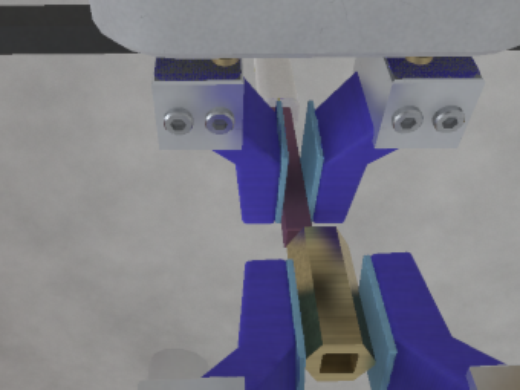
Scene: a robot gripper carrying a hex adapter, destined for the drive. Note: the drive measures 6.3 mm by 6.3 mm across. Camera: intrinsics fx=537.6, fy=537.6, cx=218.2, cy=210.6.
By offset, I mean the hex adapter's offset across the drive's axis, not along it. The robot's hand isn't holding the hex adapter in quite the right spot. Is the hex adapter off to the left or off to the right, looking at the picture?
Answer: It's off to the right.
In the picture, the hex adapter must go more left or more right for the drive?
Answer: More left
